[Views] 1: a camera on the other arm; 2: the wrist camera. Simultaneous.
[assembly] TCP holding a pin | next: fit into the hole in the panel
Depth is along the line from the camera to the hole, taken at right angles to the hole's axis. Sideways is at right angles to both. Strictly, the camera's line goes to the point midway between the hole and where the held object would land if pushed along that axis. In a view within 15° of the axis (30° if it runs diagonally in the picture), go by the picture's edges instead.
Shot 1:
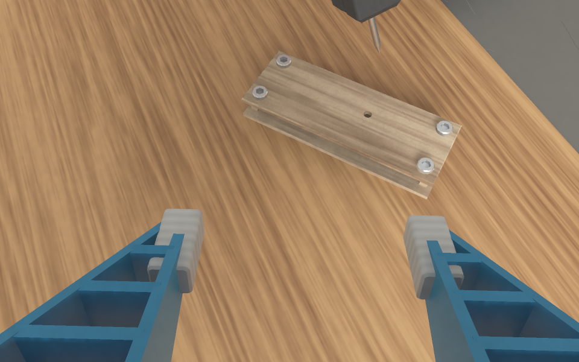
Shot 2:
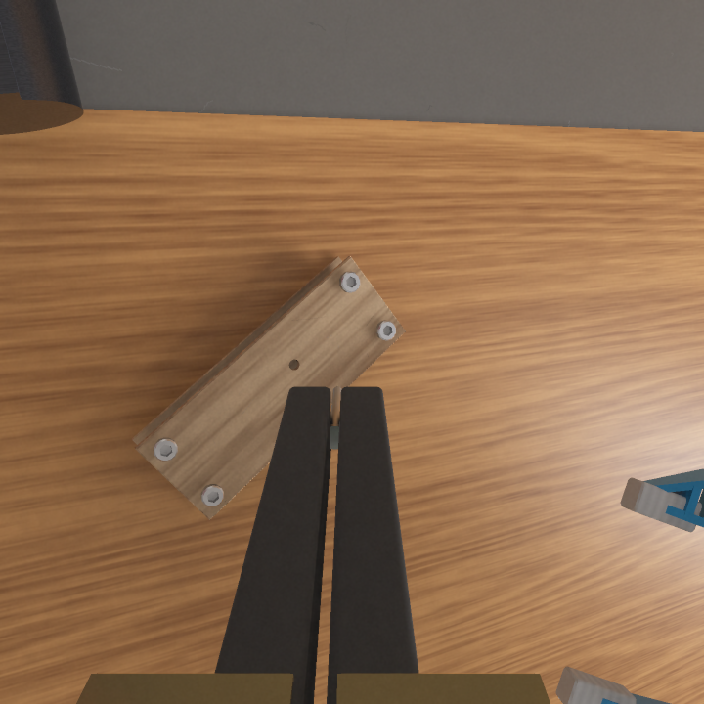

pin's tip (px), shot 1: (379,53)
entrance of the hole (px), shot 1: (367,114)
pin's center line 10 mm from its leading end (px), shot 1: (373,26)
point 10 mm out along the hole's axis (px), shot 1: (371,97)
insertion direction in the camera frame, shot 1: [0.00, 0.51, 0.86]
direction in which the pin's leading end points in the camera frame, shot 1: [0.32, 0.72, 0.62]
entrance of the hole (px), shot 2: (294,364)
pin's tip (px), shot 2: (338,386)
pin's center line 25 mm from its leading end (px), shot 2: (335,430)
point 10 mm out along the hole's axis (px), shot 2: (305,369)
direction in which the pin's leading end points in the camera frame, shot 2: [0.00, -0.31, 0.95]
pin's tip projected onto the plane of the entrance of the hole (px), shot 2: (294,366)
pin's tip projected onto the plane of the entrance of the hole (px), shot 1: (366,114)

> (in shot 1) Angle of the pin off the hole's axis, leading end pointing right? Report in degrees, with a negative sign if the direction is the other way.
22.1

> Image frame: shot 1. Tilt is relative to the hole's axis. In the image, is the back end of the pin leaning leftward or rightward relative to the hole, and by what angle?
Leftward, 22.1°

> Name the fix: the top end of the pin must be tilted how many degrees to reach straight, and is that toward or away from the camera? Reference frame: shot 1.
13.7 degrees toward the camera

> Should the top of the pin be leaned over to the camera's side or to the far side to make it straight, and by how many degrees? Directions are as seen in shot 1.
To the camera's side, 13.7 degrees.

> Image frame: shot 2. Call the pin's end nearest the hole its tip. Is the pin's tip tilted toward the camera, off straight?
No.

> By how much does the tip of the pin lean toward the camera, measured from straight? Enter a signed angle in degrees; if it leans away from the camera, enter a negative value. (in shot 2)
-16.7°

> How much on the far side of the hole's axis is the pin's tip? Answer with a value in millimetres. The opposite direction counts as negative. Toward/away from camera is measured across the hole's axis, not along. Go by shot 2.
0

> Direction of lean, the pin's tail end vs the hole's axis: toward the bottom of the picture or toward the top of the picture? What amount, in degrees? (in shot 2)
down, 19.9 deg

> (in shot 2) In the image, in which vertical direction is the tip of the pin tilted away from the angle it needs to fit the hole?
Up
